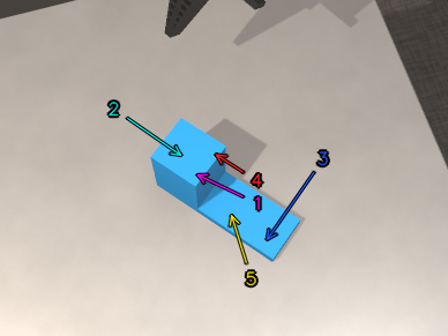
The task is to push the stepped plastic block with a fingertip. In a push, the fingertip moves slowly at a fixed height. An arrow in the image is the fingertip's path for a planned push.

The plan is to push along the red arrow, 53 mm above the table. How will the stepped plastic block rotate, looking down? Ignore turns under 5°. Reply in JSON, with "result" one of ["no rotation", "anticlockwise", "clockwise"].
{"result": "anticlockwise"}
